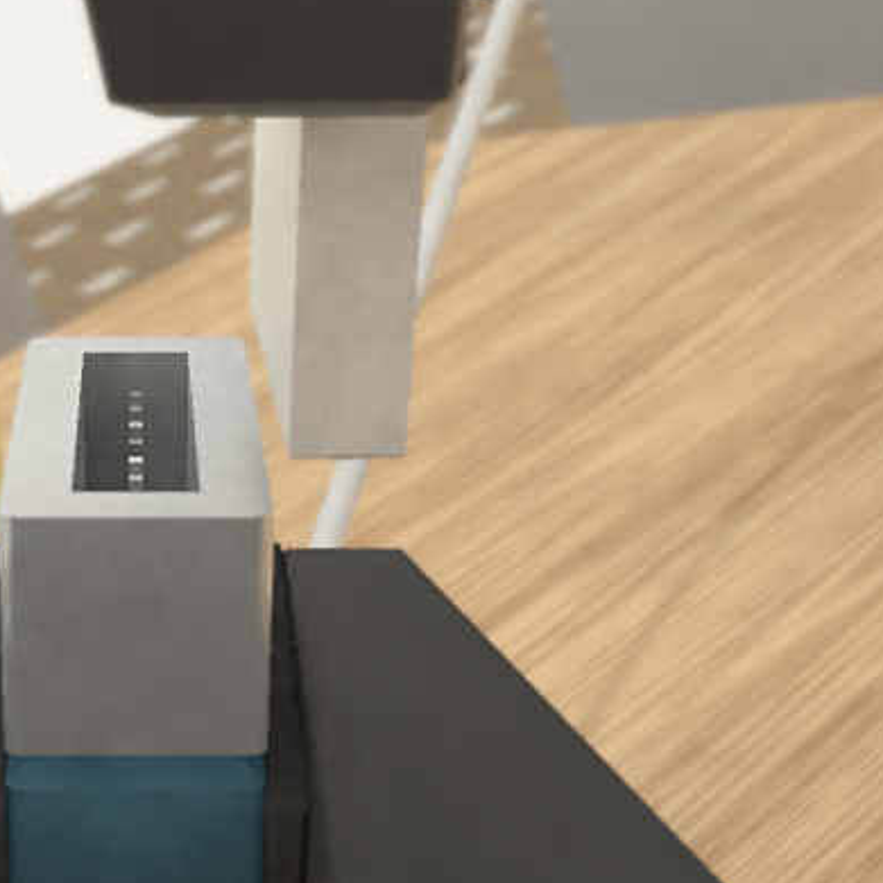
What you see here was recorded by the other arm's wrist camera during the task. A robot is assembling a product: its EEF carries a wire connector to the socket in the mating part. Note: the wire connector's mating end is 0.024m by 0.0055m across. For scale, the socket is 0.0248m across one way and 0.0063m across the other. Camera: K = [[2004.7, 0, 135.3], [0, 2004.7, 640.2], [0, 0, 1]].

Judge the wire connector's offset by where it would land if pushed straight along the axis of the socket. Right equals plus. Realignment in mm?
-9.7 mm
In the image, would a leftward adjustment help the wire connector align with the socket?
Yes
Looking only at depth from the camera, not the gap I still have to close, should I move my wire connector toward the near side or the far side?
Toward the far side.
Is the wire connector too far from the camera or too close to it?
Too close to the camera, by 2.3 mm.
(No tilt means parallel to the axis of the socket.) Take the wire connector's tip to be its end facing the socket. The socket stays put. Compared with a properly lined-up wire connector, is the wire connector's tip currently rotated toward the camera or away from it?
The tip is rotated 3° away from the camera.
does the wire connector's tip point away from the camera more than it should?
yes
